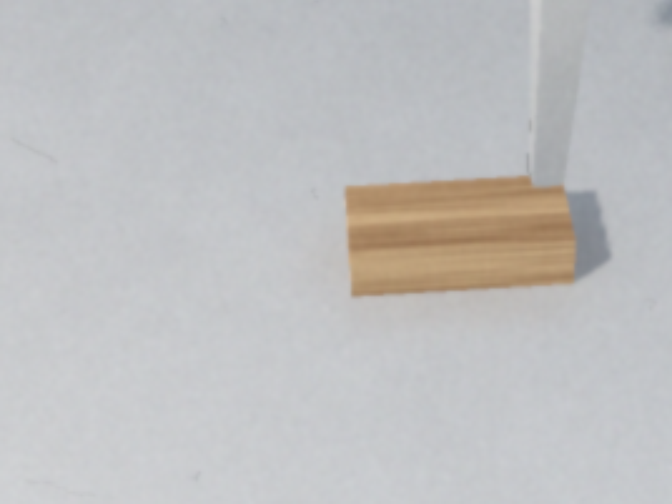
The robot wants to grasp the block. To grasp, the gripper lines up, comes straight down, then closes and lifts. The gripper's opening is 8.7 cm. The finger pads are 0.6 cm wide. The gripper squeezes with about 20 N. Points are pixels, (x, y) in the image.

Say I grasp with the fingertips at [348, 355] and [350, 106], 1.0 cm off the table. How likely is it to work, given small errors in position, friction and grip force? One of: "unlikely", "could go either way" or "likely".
could go either way
